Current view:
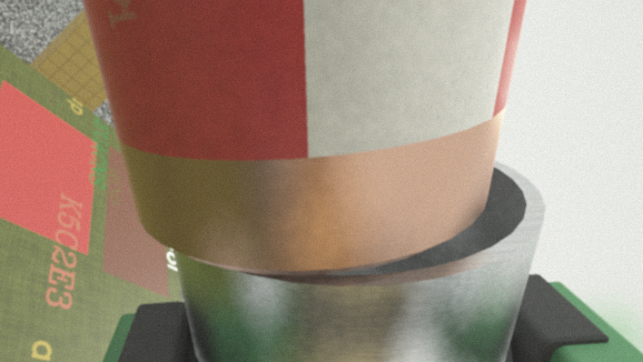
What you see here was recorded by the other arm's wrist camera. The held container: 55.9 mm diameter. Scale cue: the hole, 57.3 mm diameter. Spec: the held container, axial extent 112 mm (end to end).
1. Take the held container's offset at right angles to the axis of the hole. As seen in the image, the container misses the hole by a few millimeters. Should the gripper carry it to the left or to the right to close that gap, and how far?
To the right, 6.1 mm
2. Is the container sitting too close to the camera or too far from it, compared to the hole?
Too close
